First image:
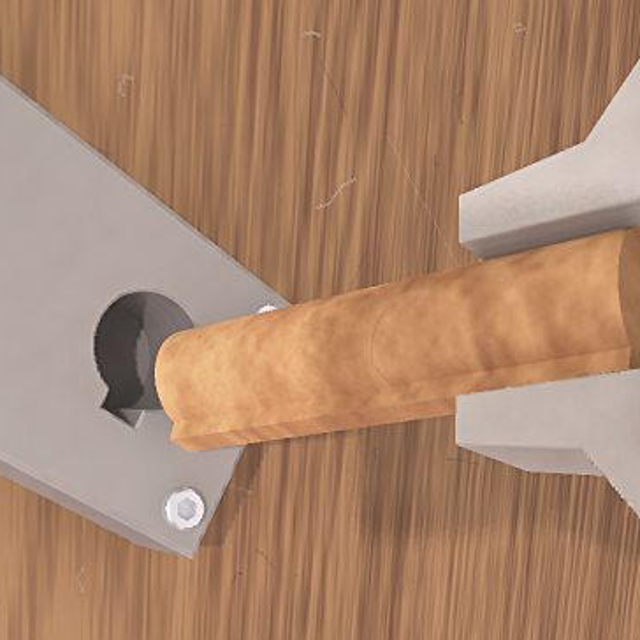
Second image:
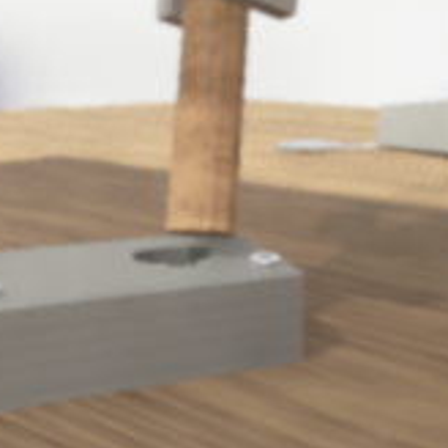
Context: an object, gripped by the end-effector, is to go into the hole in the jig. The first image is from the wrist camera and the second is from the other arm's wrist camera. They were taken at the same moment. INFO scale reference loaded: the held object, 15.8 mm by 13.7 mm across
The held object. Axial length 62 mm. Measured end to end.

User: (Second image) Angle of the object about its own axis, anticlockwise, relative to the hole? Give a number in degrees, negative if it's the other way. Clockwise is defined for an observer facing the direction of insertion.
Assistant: 4
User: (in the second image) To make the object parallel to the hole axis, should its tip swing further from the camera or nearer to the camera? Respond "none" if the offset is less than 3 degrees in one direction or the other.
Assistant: further
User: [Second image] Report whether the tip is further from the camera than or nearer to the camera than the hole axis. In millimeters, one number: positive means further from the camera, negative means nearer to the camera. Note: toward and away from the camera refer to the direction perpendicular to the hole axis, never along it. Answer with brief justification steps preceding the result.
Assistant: The second image: tip at (200, 233), hole at (172, 254)
The first image: tip at (194, 383), hole at (151, 351)
Let g be the gap along the axis, d the offset away from the second image's camera, and s the offset to the right in the second image
s ≈ 5.7 mm
In the second image it looks 3.8 mm out along the axis: 0.97 g + 0.23 d = 3.8
In the first image it looks 4.3 mm across the axis (down is positive): -0.64 d + 0.76 s = 4.3
Solving: g = 3.9 mm, d = 0.1 mm
So: 0.1
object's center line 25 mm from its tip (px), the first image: (344, 355)
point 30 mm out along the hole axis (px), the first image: (275, 346)
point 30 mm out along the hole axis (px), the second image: (167, 101)
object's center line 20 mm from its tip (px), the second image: (207, 135)
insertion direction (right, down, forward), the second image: [-0.01, 0.98, 0.18]
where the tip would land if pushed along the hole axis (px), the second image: (201, 253)
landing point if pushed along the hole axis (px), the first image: (180, 383)
